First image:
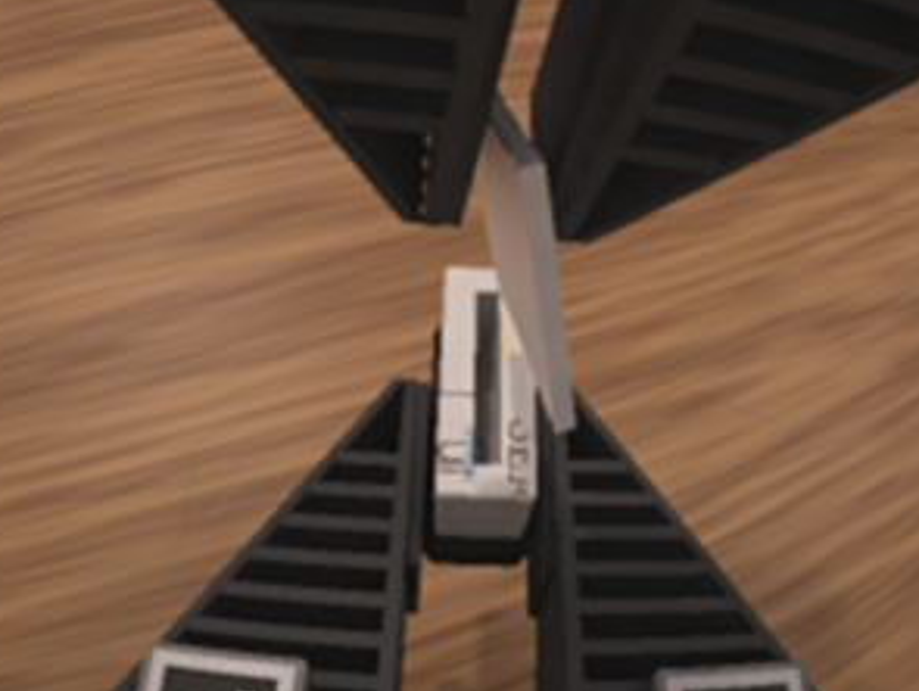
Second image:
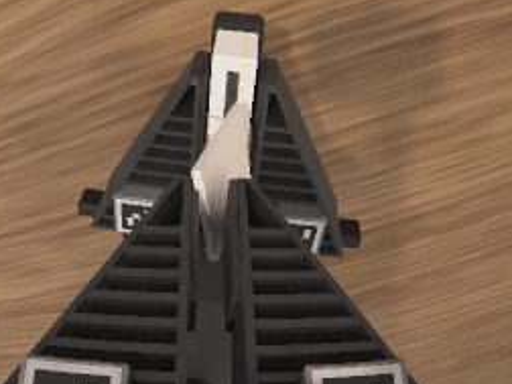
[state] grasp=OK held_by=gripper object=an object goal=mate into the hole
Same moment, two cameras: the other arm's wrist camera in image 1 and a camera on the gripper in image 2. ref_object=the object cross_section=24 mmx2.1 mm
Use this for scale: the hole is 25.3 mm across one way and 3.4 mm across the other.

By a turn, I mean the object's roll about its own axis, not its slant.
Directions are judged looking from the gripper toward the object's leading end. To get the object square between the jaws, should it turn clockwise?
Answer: Yes
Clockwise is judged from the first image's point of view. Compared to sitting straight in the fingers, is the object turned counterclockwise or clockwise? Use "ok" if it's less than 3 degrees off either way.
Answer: Counterclockwise
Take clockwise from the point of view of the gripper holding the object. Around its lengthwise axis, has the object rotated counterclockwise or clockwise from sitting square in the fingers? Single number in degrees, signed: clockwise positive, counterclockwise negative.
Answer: -12
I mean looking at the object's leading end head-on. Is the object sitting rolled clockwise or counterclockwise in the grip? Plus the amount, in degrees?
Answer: Clockwise, 12 degrees
